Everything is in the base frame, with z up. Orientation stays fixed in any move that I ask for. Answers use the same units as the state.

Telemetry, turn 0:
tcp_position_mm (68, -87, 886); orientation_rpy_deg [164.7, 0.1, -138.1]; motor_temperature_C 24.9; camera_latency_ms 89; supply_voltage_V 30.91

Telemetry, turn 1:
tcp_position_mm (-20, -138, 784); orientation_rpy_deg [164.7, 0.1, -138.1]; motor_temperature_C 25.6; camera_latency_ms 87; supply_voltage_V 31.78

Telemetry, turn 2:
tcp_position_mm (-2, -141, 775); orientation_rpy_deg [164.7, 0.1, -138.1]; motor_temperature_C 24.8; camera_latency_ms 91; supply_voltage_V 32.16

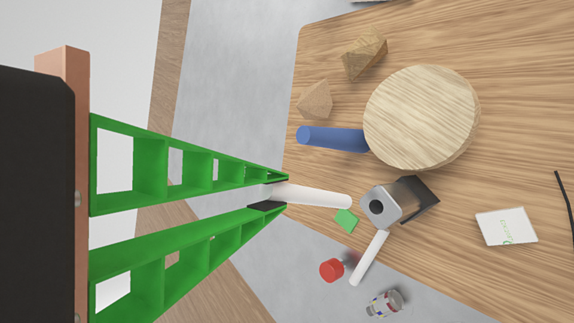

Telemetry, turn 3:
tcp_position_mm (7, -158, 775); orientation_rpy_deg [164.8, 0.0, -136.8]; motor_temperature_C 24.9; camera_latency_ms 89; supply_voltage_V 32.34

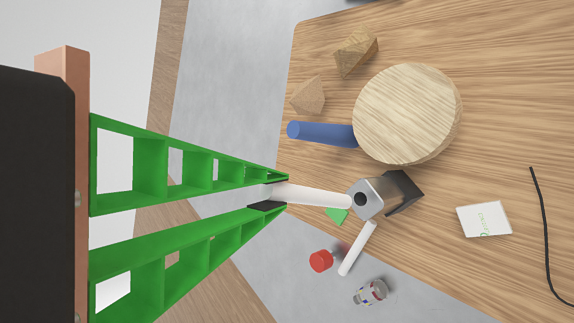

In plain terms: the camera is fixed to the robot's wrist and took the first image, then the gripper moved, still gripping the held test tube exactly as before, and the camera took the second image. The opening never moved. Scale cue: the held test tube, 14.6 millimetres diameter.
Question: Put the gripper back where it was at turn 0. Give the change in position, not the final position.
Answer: (61, 71, 111)
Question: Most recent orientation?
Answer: [164.8, 0.0, -136.8]
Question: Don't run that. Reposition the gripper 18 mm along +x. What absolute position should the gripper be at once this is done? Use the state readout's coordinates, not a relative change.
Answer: (25, -158, 775)
